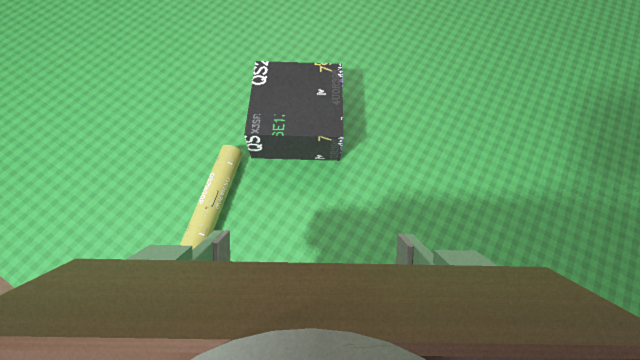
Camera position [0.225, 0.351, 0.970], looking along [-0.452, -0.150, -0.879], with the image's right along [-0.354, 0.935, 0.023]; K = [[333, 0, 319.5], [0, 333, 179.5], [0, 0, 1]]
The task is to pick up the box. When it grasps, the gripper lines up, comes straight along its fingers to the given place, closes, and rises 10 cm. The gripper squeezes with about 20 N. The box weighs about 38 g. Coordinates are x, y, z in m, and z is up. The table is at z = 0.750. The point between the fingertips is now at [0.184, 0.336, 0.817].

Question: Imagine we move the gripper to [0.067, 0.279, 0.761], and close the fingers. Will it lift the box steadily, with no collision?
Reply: Yes.

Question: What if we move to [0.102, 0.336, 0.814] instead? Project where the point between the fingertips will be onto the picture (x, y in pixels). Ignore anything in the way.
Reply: [364, 126]

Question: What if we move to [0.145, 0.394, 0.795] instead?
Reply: [436, 238]

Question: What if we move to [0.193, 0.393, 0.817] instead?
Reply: [429, 319]

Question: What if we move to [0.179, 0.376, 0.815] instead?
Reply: [397, 276]

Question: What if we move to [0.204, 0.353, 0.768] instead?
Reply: [328, 322]

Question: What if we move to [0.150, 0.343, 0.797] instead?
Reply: [347, 212]

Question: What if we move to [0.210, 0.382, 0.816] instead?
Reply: [394, 352]

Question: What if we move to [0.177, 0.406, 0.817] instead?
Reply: [467, 295]
